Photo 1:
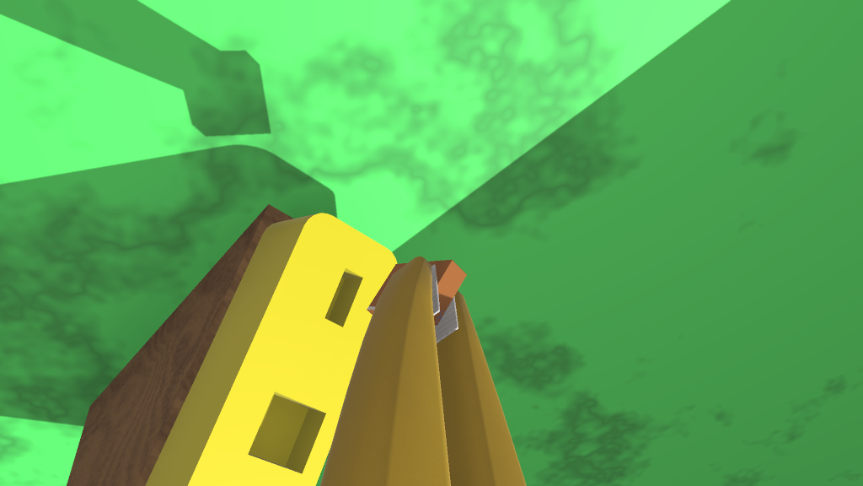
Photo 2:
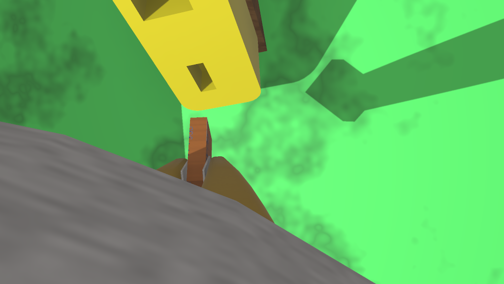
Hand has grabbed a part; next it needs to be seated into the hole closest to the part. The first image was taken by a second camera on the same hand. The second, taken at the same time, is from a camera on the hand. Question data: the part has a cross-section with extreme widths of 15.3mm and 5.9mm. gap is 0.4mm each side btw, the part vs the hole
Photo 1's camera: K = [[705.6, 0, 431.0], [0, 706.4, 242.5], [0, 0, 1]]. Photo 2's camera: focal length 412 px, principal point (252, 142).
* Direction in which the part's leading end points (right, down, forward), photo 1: [-0.60, 0.07, 0.80]
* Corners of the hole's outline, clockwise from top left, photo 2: (186, 66), (203, 62), (216, 89), (201, 92)
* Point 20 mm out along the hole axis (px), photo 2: (200, 120)
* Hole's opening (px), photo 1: (344, 297)
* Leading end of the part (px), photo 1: (388, 293)
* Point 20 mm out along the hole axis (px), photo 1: (380, 297)
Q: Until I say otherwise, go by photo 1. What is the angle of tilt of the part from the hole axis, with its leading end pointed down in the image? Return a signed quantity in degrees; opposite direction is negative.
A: 0
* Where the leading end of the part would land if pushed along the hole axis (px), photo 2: (203, 79)
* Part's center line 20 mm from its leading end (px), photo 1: (433, 292)
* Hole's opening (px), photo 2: (202, 78)
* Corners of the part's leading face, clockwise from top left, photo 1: (395, 263), (409, 277), (381, 323), (366, 309)
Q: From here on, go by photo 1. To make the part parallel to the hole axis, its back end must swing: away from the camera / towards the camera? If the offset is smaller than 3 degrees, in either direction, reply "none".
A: none
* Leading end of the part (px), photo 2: (201, 129)
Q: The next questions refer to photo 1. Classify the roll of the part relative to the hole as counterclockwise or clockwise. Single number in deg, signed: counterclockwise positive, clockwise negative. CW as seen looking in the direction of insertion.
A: -12
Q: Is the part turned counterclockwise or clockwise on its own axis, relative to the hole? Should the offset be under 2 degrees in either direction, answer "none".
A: Clockwise
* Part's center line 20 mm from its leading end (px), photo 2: (199, 178)
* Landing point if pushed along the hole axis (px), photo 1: (345, 293)
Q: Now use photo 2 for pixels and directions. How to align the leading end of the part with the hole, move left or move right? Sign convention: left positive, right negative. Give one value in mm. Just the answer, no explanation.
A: 0.5
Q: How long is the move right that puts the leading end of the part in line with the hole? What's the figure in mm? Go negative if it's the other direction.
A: -0.5
